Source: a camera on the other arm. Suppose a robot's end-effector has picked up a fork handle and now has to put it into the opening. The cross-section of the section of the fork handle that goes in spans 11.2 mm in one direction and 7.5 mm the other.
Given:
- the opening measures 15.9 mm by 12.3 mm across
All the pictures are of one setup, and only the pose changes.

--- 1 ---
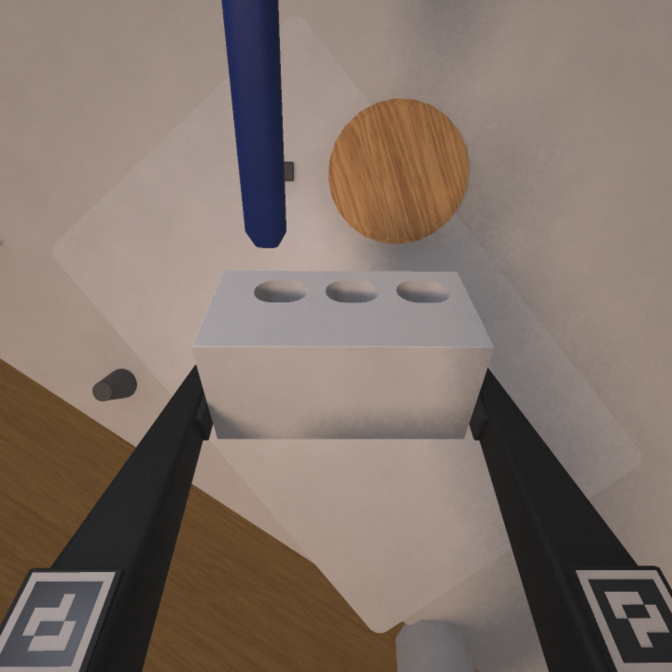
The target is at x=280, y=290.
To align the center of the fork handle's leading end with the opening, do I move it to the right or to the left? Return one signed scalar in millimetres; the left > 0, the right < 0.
-3
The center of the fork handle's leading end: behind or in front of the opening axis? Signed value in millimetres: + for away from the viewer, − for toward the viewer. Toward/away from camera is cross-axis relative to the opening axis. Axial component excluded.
1
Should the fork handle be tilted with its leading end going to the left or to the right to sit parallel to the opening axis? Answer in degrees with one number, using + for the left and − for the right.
-2
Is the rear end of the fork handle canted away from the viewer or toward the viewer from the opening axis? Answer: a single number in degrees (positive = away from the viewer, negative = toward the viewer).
1
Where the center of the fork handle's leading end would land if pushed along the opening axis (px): x=271, y=289
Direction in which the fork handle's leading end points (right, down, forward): [-0.04, 0.79, 0.61]
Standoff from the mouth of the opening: 14 mm

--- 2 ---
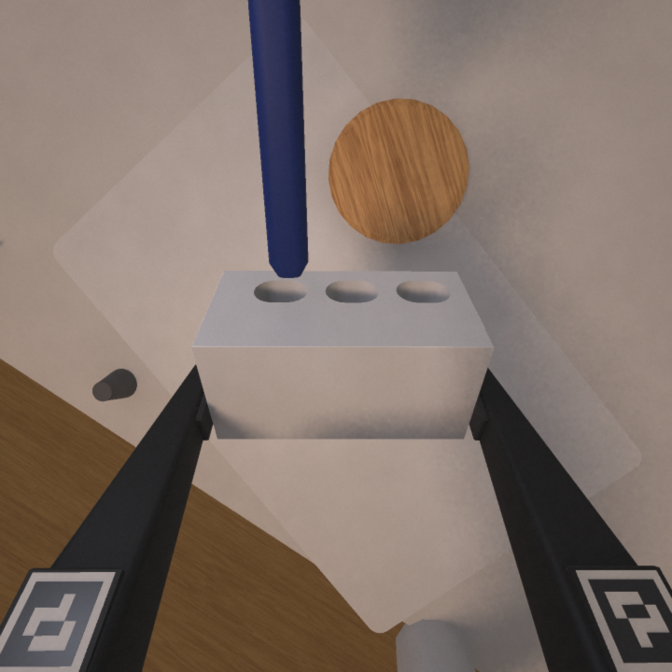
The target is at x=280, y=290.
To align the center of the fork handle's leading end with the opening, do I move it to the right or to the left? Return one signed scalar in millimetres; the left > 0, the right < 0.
3
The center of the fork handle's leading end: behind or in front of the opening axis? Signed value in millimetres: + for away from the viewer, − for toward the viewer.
0
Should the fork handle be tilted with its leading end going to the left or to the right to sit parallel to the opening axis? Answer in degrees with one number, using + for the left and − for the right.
-1
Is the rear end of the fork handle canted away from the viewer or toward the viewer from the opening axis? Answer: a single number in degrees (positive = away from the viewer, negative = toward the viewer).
10
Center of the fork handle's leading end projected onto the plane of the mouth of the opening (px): x=290, y=291
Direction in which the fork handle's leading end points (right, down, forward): [0.00, 0.88, 0.48]
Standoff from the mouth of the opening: 5 mm

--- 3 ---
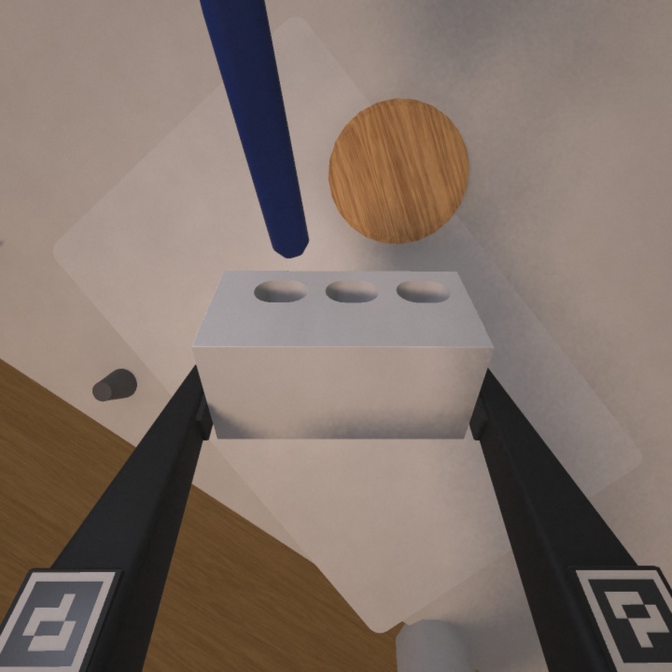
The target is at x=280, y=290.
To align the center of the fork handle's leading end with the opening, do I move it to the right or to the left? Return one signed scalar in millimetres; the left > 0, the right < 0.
4
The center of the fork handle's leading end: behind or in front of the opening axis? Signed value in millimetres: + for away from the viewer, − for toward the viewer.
9
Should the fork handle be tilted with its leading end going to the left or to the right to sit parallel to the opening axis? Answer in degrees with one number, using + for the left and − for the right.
8
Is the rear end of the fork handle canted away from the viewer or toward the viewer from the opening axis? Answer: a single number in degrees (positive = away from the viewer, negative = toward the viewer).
-18
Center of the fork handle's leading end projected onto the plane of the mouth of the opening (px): x=294, y=274
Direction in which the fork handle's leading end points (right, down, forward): [0.08, 0.54, 0.84]
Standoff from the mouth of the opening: 8 mm

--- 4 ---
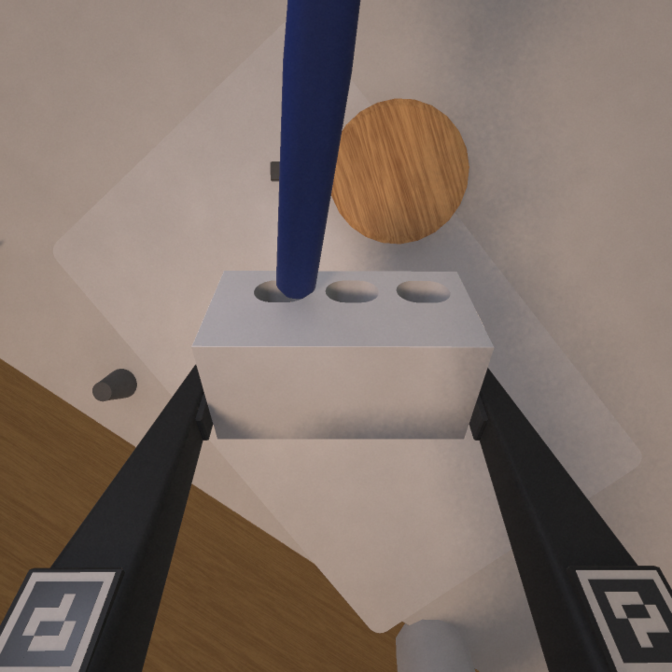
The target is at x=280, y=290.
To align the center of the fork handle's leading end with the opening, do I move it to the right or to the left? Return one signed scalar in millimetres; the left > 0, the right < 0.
4
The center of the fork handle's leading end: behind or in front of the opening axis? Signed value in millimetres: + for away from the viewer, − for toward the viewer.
-3
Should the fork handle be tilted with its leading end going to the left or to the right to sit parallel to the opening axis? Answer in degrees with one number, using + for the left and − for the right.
-5
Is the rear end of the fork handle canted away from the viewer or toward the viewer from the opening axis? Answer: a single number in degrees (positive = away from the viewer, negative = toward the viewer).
-21
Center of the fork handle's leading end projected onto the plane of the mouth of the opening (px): x=295, y=295
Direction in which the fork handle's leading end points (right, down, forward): [-0.15, 0.51, 0.85]
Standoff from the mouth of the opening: 1 mm

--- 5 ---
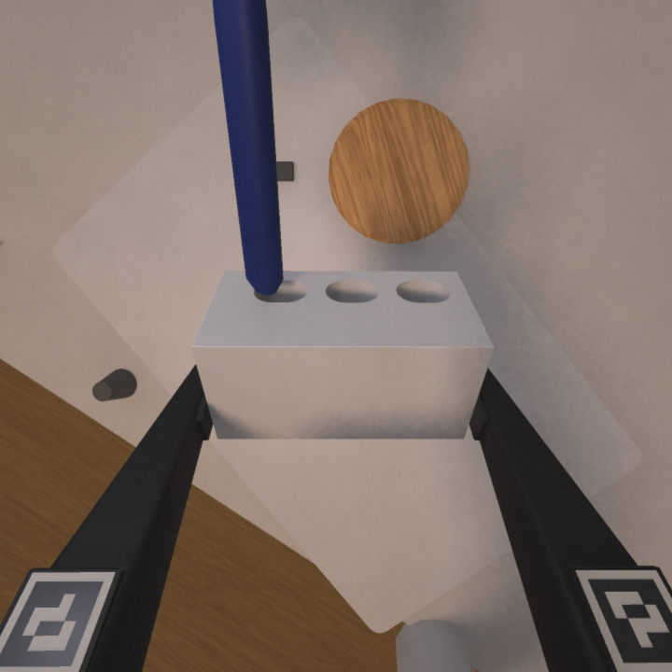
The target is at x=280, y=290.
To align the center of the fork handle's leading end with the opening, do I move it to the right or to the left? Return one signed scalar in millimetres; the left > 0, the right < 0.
-4
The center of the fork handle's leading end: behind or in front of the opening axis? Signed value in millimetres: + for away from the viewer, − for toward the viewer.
-3
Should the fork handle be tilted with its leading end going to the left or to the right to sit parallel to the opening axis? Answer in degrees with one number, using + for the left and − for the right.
-1
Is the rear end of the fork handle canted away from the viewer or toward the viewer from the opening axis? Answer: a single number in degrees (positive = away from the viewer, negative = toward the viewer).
2
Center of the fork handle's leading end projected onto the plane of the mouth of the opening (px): x=266, y=296
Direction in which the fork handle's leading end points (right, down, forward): [-0.02, 0.80, 0.59]
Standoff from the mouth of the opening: 2 mm

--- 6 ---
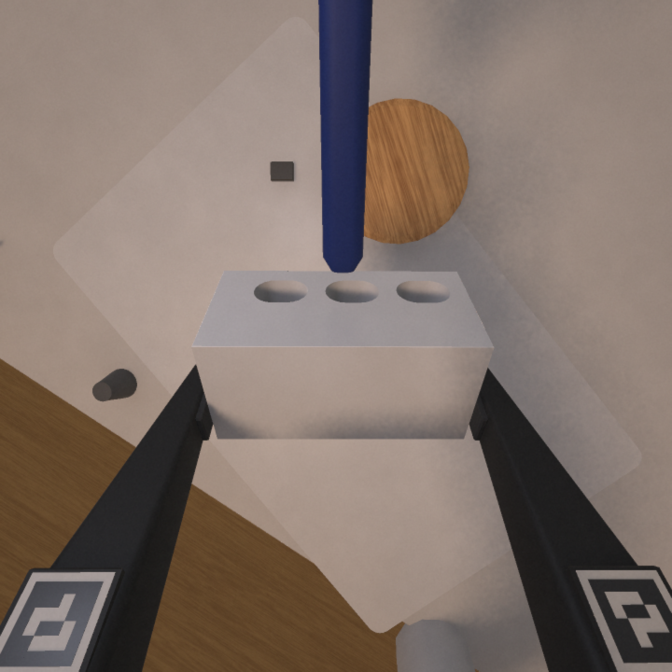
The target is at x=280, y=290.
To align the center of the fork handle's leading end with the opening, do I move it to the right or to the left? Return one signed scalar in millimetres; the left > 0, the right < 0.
18
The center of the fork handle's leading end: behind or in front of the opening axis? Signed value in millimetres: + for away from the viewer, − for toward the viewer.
-2
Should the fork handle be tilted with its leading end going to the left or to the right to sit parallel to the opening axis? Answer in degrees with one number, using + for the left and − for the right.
0
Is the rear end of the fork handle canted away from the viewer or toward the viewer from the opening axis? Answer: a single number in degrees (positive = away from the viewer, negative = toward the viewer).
7
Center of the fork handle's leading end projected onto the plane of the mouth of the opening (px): x=342, y=292
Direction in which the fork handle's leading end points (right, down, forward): [0.00, 0.85, 0.52]
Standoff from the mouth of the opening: 8 mm

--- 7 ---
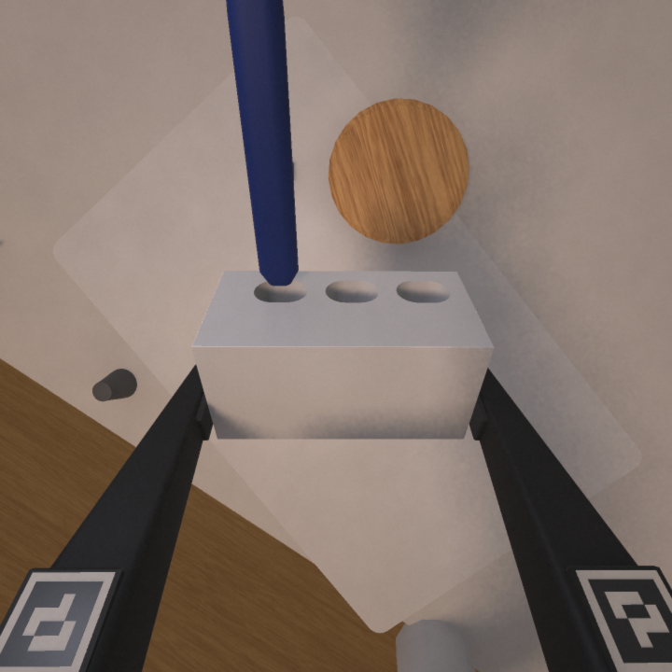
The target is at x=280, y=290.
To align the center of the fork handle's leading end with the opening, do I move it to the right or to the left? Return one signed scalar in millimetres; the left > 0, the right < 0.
0
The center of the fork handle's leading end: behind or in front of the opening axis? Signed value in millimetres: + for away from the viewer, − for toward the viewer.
0
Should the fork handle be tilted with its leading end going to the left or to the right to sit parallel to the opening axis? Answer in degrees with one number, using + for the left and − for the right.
0
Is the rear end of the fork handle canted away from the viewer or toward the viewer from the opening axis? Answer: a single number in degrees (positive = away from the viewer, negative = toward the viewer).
0
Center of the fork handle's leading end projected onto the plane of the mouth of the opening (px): x=280, y=290
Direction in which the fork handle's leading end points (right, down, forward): [-0.01, 0.78, 0.62]
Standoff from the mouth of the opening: 3 mm

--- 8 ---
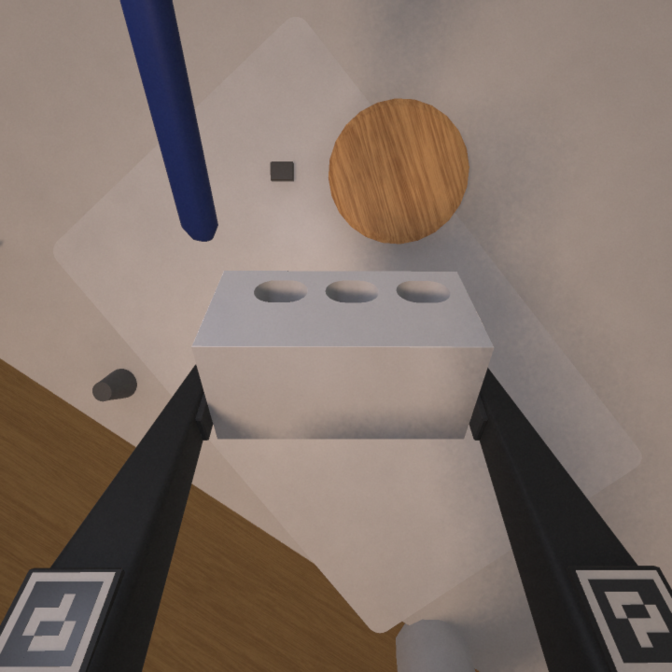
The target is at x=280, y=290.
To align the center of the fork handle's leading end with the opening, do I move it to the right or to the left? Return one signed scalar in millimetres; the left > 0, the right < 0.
-20
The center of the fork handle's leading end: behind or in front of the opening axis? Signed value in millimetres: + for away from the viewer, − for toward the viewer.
17
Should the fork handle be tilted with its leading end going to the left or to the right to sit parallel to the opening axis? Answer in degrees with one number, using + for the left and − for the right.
1
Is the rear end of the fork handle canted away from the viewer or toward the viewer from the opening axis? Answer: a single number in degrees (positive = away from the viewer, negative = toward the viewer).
-3
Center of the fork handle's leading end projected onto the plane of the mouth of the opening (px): x=209, y=270
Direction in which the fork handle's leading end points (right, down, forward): [-0.01, 0.74, 0.67]
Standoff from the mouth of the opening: 11 mm
